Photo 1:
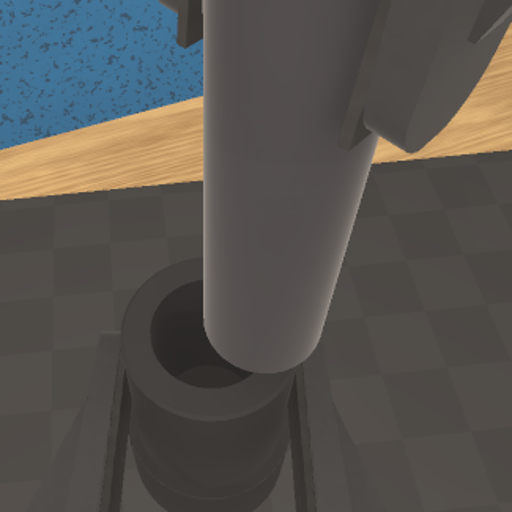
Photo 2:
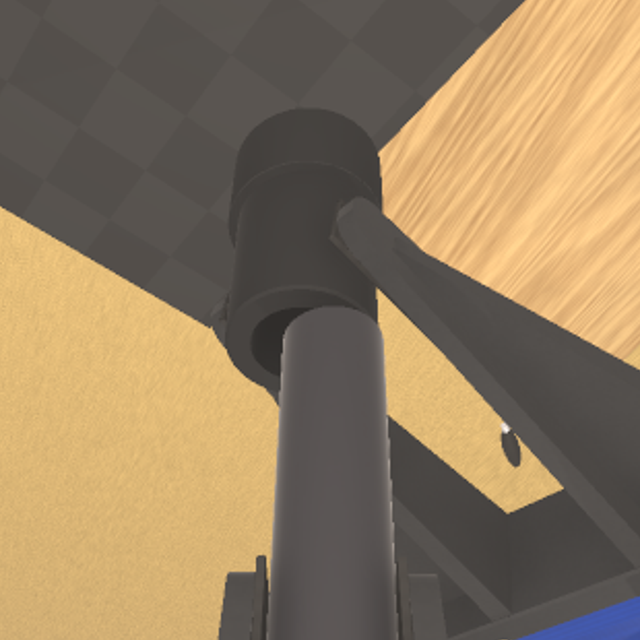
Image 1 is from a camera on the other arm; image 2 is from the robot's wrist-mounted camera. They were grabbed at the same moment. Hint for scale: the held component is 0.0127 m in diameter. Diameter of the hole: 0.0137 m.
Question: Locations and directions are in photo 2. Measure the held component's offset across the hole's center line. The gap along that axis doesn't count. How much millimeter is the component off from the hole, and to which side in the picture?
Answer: 4.1 mm to the right

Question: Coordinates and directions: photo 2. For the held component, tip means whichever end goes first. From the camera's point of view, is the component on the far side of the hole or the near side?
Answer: The near side

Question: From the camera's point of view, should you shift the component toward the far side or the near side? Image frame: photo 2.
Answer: The far side

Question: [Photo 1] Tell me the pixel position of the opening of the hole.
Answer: (210, 331)

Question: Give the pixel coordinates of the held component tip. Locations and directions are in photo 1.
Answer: (262, 318)

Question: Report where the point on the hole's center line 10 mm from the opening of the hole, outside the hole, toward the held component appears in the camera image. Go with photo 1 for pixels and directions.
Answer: (210, 285)

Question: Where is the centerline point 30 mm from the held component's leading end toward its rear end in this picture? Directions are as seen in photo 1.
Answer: (290, 122)

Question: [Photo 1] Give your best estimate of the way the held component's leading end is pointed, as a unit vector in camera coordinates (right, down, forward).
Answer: [0.04, 0.59, 0.80]

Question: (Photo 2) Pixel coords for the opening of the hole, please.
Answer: (301, 345)

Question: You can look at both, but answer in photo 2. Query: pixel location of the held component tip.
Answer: (333, 343)

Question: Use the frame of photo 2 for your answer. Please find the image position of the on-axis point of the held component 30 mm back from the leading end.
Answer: (332, 544)

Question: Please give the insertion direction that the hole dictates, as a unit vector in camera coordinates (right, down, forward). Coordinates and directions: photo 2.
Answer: [0.06, -0.75, 0.66]

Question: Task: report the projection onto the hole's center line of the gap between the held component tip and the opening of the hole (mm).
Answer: 3.5 mm

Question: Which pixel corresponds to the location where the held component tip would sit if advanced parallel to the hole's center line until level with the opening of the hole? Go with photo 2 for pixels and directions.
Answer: (333, 324)

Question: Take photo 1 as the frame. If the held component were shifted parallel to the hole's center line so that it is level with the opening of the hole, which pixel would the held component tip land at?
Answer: (260, 333)
